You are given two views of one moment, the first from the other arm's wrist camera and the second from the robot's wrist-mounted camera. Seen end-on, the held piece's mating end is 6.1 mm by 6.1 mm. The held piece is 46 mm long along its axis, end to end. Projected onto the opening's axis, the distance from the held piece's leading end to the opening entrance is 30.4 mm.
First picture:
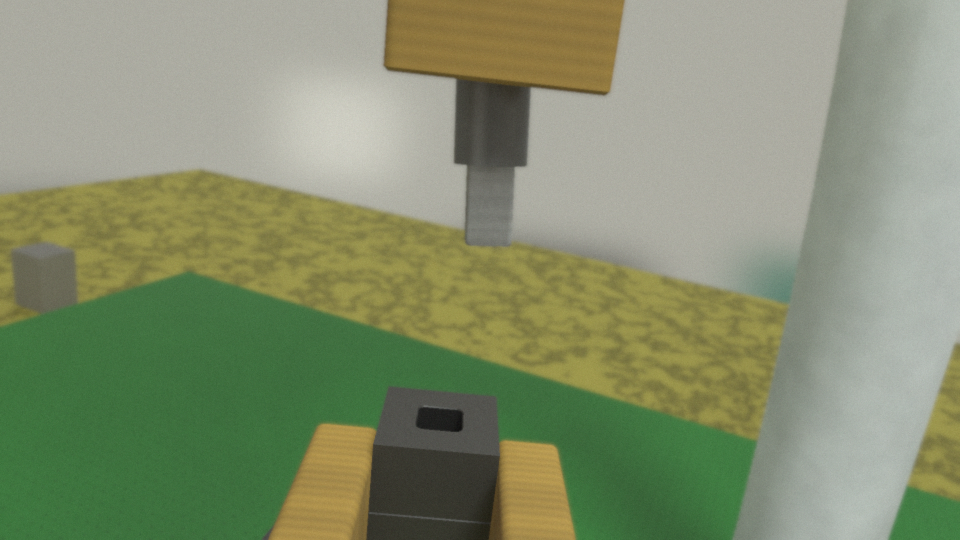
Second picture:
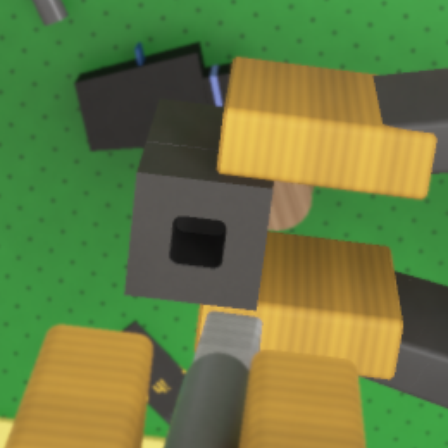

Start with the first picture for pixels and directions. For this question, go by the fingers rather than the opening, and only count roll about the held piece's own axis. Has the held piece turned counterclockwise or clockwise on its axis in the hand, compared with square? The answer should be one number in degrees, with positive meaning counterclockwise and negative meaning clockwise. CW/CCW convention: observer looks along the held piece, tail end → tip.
+2

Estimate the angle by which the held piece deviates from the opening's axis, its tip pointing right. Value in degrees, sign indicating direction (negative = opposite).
+4

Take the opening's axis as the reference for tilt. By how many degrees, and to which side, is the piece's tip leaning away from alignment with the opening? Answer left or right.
4 degrees, right

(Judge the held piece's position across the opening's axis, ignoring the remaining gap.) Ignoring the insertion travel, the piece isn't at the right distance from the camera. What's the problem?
It's too close to the camera.

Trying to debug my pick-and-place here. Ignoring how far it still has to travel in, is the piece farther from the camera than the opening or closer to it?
Closer

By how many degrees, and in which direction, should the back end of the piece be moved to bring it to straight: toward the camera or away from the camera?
5°, toward the camera

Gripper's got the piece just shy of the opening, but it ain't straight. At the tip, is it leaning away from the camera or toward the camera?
Toward

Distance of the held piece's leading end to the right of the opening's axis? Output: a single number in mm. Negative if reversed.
+4.0

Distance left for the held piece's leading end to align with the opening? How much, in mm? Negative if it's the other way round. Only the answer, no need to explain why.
+4.0
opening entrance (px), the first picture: [440, 418]
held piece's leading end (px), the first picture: [487, 242]
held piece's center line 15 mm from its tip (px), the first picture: [491, 129]
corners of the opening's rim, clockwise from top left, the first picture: [419, 405], [462, 409], [461, 432], [415, 427]
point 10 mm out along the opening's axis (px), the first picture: [446, 359]
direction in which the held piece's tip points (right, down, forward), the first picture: [-0.04, 0.98, 0.21]
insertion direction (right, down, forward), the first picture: [-0.11, 0.95, 0.30]
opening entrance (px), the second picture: [197, 242]
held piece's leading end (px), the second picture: [233, 336]
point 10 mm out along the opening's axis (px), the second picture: [192, 276]
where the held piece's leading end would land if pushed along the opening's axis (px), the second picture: [242, 221]
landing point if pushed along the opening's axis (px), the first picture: [464, 439]

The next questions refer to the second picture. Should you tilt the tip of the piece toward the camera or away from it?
away

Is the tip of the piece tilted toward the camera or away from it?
toward
